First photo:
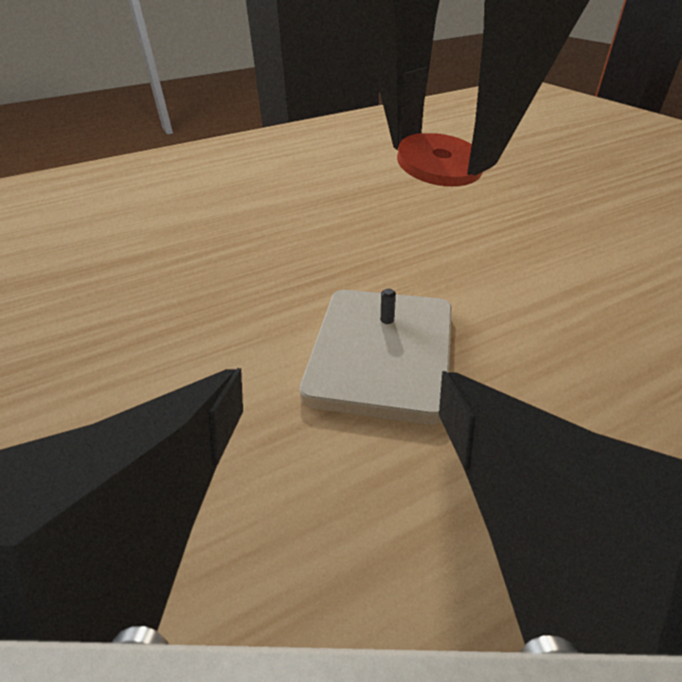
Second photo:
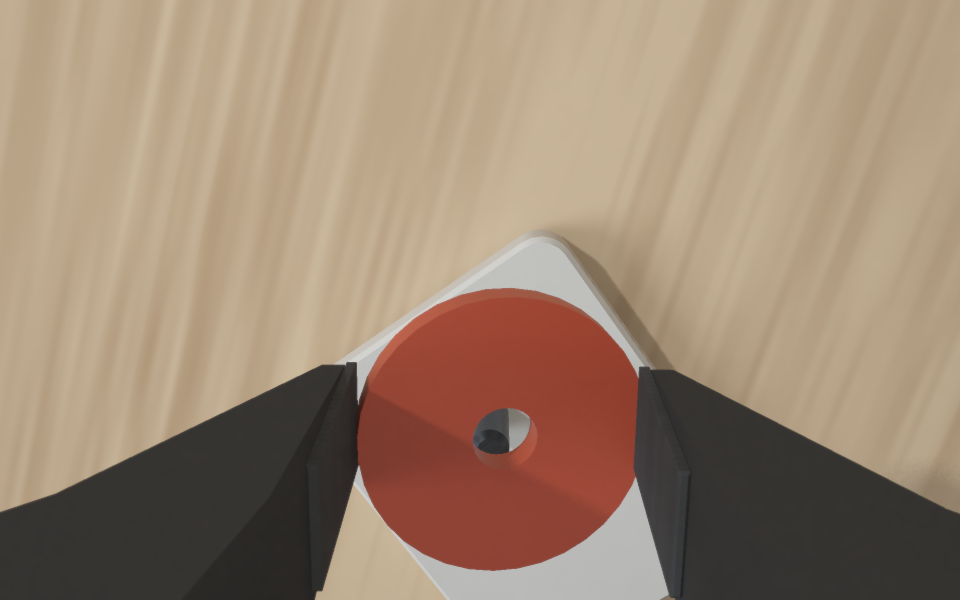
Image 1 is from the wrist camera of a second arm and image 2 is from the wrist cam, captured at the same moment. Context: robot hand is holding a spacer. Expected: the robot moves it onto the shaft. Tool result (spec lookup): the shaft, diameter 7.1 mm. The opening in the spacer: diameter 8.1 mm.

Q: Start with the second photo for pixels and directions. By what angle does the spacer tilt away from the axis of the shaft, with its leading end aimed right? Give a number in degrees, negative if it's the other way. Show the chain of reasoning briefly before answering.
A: Leading end at (498, 424)
10 mm back along its center line: (513, 457)
If it were straight, that would be at (498, 457)
The difference has a component of 14.9 px right
At about 8.5 px/mm, that's 14.9 / 8.5 = 1.8 mm
Its back end leans asin(1.8 / 10) = 10° that way, so its leading end points left
So: -10
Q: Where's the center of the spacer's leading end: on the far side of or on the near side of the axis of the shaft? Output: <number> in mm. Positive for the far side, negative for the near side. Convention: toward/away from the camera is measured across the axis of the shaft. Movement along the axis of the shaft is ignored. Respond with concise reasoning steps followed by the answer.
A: The second photo: leading end at (498, 424), shaft at (489, 450)
The first photo: leading end at (439, 163), shaft at (388, 291)
Let g be the gap along the axis, d the offset away from the second photo's camera, and s the offset to the right in the second photo
s ≈ 1.3 mm
In the second photo it looks -3.3 mm out along the axis: 0.41 g + 0.91 d - 0.01 s = -3.3
In the first photo it looks 53.6 mm out along the axis: 0.81 g - 0.44 d - 0.38 s = 53.6
Solving: g = 52.1 mm, d = -27.1 mm
So: -27.1
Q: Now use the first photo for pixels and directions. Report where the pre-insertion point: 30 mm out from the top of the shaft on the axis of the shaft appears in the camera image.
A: (391, 233)
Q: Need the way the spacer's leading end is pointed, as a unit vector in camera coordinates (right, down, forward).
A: [-0.08, 0.65, 0.75]
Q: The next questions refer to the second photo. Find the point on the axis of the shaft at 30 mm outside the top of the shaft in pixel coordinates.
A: (488, 531)
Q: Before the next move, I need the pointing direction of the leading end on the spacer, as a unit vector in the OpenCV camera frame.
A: [-0.16, -0.27, 0.95]
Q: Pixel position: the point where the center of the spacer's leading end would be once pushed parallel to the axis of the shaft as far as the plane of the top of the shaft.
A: (498, 307)
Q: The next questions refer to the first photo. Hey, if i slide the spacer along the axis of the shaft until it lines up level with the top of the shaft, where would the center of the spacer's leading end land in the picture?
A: (427, 269)
